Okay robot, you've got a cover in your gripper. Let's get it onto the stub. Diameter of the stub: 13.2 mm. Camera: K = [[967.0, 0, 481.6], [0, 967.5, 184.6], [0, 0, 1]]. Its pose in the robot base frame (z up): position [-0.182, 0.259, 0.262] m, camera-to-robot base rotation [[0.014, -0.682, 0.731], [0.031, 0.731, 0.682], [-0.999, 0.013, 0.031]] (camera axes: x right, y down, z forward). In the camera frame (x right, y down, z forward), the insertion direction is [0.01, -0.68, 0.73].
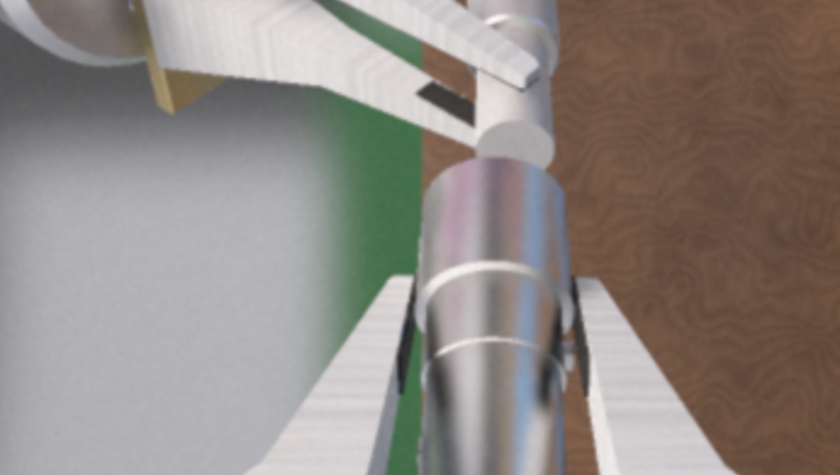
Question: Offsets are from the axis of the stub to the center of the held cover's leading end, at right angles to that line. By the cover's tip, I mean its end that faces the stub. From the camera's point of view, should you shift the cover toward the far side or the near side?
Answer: The far side
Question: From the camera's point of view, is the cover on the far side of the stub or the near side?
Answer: The near side
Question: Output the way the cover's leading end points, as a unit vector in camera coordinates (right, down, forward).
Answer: [0.01, -0.70, 0.72]
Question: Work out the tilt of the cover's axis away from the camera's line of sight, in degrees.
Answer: 45
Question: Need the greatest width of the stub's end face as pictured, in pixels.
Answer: 79
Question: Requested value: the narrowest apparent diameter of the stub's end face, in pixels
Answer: 59
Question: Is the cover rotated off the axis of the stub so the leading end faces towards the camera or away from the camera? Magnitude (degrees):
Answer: 1 degree towards
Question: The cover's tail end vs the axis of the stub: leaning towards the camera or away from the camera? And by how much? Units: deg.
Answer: 1 degree away
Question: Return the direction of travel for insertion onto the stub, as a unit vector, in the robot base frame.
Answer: [1.00, 0.00, 0.00]
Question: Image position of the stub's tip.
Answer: x=514, y=150
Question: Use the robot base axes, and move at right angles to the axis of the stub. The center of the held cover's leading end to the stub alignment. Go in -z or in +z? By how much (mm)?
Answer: 3 mm -z
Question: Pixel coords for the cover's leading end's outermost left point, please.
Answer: x=423, y=208
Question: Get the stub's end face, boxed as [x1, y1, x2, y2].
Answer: [475, 120, 554, 179]
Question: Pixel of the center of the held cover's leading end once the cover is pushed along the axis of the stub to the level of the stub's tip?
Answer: x=494, y=113
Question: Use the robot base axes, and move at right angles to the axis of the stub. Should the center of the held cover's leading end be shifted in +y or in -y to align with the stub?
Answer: +y
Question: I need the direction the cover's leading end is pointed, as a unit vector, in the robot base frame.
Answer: [1.00, -0.02, 0.00]
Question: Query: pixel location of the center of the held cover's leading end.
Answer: x=494, y=208
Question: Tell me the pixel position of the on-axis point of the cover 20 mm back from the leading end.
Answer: x=494, y=317
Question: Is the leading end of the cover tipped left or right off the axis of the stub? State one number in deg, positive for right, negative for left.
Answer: 0
